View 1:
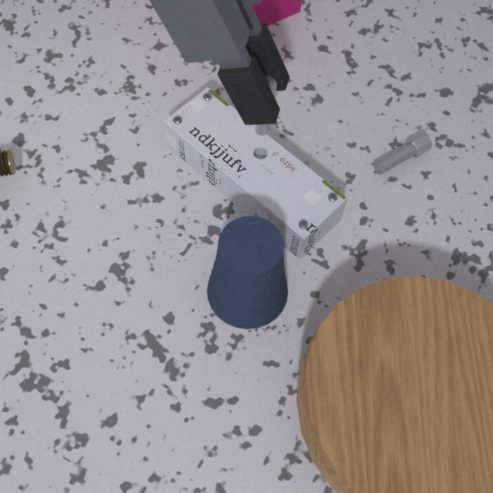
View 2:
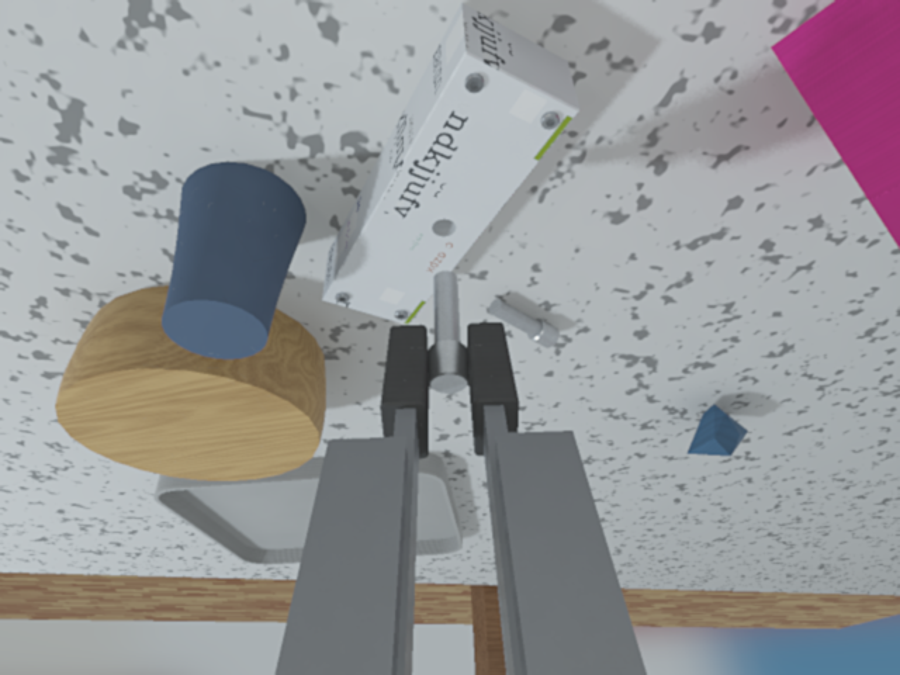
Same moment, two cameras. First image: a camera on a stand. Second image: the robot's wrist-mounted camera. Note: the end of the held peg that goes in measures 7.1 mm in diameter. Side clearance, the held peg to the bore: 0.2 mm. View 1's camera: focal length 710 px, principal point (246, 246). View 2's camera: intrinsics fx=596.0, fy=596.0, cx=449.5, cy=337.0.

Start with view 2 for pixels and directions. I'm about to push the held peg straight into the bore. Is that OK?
Yes. It's lined up and straight, so slide it straight in.
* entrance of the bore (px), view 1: (260, 153)
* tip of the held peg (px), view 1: (262, 129)
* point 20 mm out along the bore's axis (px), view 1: (262, 130)
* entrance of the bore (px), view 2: (443, 228)
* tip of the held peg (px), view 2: (445, 278)
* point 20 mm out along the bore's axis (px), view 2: (445, 277)
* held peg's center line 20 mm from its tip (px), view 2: (447, 336)
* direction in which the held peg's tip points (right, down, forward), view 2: [-0.03, -0.82, 0.58]
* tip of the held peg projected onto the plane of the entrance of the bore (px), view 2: (443, 227)
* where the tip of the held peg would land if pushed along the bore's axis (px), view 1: (260, 153)
